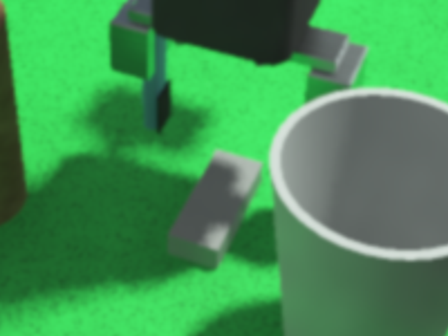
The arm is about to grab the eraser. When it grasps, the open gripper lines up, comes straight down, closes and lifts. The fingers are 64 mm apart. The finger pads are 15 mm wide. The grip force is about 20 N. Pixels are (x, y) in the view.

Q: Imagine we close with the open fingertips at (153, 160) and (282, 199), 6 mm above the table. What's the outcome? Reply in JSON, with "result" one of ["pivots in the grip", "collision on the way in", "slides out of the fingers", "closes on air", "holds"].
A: {"result": "holds"}
